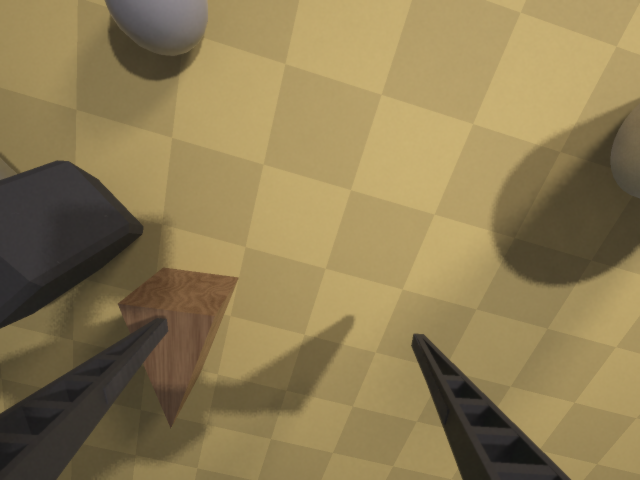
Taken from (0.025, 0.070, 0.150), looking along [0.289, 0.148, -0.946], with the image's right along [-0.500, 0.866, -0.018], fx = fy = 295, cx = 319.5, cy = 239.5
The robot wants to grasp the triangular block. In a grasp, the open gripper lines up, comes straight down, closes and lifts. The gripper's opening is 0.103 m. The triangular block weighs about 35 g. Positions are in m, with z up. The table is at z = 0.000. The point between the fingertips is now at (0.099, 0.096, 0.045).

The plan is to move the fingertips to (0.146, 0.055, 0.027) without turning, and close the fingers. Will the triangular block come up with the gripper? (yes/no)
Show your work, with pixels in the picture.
Open fingertips: (74, 335) and (279, 347)
Their height above the table: 0.027 m
Way in: clear.
The fingers overlap it by 0.012 m from their tips.
Width at the pads: 0.028 m
Once gripped, the pads press on it about 15° from head-on.
Weight: about 35 g
Center of mass: (186, 328), 0.002 m horizontally from the middle of where it's gripped
The pads can hold that.
Answer: yes

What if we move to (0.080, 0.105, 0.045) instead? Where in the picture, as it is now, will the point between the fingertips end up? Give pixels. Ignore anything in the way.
(330, 308)

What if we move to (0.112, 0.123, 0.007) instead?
(327, 328)

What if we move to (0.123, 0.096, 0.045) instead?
(264, 371)
